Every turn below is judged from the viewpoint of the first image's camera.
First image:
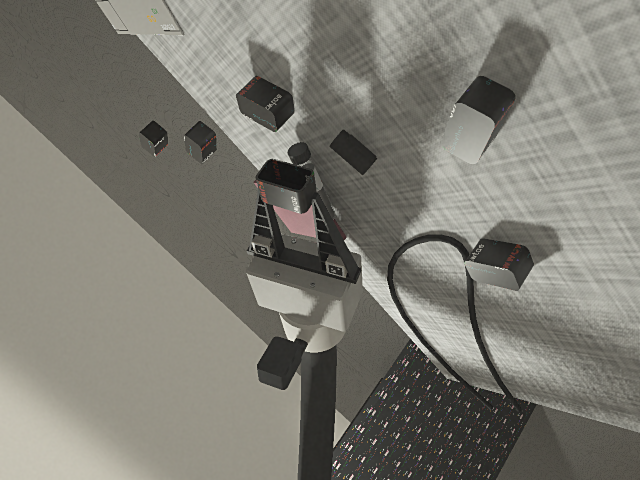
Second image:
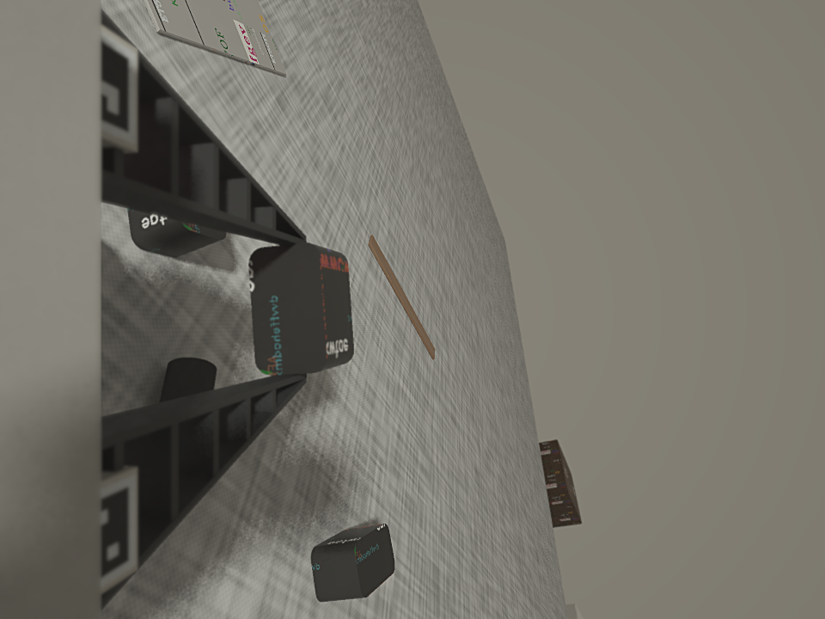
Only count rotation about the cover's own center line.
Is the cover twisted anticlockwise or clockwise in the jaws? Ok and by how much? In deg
4 degrees clockwise

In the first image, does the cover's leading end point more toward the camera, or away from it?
Toward
